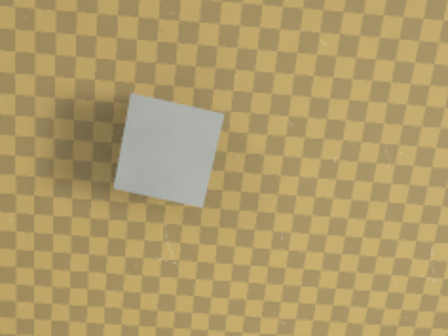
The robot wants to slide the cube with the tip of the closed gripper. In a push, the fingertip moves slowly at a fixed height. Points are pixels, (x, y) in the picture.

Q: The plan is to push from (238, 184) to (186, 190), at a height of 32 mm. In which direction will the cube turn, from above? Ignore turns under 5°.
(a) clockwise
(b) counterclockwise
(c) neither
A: a

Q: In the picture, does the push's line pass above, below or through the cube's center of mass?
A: Below it

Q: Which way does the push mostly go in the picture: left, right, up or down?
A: left
